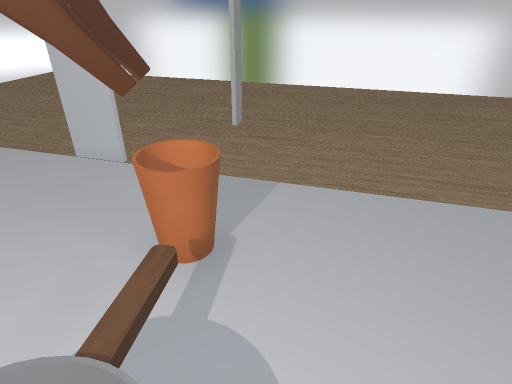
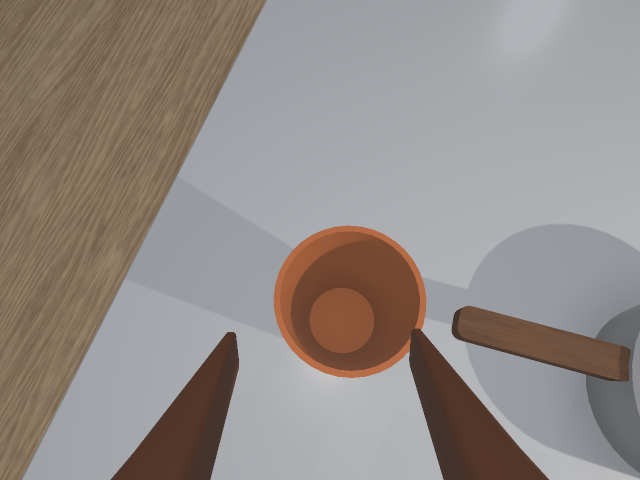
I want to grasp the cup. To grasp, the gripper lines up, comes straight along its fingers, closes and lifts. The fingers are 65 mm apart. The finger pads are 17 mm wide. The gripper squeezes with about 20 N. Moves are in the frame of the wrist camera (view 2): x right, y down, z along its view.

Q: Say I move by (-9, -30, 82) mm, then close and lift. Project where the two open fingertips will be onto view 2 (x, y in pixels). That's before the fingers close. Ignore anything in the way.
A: (250, 259) and (364, 257)

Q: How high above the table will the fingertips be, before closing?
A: 107 mm

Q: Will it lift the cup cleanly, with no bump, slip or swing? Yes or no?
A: Yes

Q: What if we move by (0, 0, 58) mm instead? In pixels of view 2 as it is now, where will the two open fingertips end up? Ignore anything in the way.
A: (259, 319) and (385, 317)

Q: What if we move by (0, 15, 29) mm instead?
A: (250, 364) and (396, 362)

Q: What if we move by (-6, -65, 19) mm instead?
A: (231, 182) and (385, 179)

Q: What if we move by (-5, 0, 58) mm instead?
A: (249, 319) and (375, 317)
